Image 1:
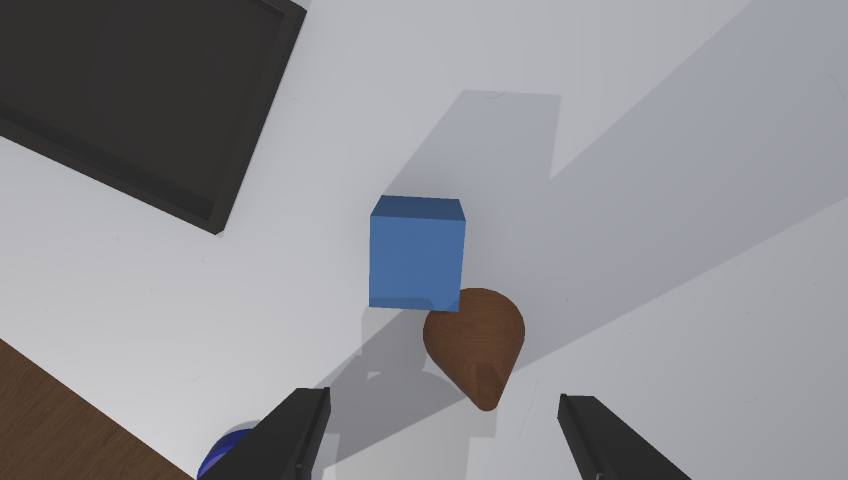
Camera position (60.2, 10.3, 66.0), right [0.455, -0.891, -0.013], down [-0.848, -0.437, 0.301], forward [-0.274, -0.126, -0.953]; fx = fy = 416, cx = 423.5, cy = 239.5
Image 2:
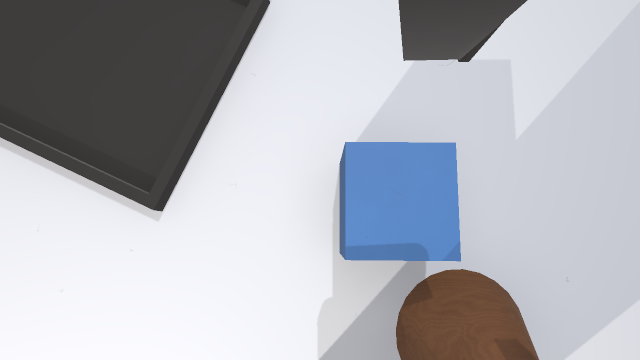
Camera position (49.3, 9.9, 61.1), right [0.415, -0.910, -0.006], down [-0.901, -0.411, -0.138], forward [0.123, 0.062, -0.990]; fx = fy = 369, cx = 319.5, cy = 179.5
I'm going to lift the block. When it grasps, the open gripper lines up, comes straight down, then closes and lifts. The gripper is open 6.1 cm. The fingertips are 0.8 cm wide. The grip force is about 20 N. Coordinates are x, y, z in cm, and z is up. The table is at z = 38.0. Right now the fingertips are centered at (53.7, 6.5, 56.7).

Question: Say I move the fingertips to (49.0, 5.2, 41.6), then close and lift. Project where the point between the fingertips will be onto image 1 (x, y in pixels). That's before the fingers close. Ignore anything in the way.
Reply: (420, 307)

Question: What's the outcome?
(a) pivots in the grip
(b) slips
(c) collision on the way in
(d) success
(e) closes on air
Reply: e
